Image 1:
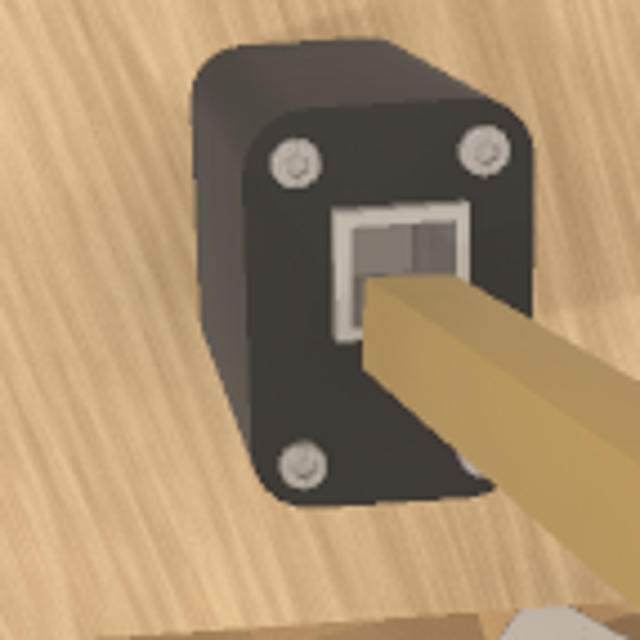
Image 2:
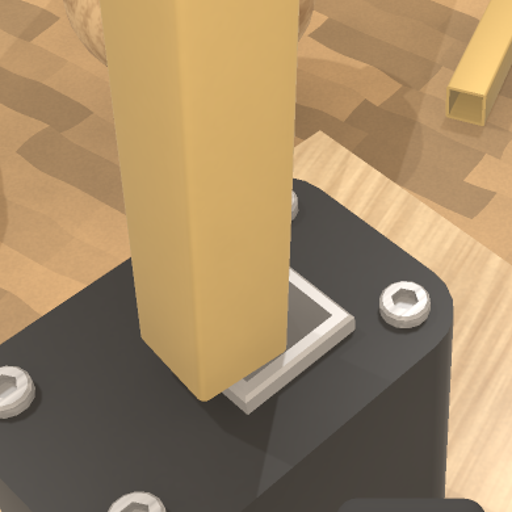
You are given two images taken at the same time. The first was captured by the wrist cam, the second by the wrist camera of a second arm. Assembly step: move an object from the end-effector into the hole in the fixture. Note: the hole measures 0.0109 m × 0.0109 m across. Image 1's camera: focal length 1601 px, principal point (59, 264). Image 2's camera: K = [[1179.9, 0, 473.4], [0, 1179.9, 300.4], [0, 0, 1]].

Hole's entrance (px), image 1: (404, 275)
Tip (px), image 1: (410, 322)
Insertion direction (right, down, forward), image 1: [-0.03, -0.26, 0.97]
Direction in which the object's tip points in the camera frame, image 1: [-0.10, -0.19, 0.98]
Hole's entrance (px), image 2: (252, 316)
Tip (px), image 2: (214, 341)
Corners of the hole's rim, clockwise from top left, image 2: (171, 317), (257, 255), (332, 315), (246, 382)
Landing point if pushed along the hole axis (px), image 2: (215, 347)
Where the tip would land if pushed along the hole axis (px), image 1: (407, 319)
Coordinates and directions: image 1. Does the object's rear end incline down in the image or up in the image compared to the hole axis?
Up
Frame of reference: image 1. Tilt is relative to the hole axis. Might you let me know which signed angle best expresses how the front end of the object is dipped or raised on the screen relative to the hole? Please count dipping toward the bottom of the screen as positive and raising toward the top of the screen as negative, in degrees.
+4°
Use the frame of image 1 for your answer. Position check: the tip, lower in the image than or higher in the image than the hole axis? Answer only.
Lower
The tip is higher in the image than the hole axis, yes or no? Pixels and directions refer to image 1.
No
